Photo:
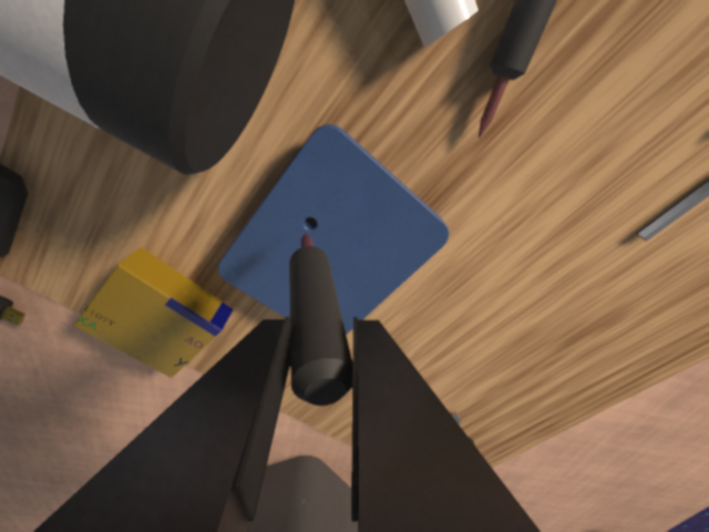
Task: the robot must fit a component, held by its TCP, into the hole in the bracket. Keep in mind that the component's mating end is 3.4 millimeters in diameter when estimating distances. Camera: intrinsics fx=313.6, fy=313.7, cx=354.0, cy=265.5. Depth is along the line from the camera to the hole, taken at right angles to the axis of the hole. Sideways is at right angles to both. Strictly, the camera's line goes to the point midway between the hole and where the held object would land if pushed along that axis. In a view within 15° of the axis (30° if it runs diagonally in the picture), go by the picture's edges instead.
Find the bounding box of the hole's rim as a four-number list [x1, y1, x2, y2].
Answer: [303, 217, 316, 229]
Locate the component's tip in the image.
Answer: [305, 233]
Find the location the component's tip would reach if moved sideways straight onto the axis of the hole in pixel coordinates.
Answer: [305, 237]
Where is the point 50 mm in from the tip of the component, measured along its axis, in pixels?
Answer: [319, 348]
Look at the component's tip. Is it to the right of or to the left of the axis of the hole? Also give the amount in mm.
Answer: left, 0.5 mm
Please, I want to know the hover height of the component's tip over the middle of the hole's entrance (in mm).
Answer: 11.4 mm
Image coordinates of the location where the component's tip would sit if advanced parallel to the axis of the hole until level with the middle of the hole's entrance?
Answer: [310, 220]
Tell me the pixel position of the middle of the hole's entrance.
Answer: [310, 223]
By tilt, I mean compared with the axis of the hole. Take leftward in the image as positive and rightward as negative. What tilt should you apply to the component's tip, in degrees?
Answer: -10°
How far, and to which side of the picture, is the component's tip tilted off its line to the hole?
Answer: 10° to the left
